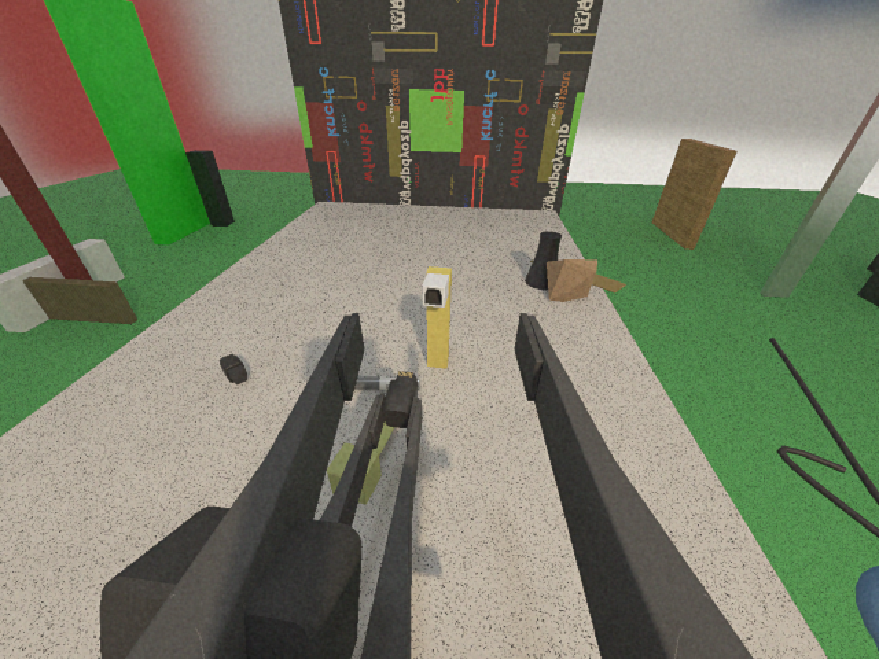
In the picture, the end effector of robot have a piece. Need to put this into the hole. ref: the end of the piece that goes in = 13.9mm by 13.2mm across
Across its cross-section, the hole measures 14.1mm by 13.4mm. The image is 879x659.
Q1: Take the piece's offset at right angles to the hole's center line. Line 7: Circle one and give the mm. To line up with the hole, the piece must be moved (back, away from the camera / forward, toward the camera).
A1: Forward, toward the camera, 9 mm

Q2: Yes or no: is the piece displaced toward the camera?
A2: No

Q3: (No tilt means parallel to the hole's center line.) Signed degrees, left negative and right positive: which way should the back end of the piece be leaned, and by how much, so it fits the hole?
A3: -4.5°

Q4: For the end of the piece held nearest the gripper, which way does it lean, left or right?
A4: right

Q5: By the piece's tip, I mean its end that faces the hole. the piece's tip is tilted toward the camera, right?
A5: yes
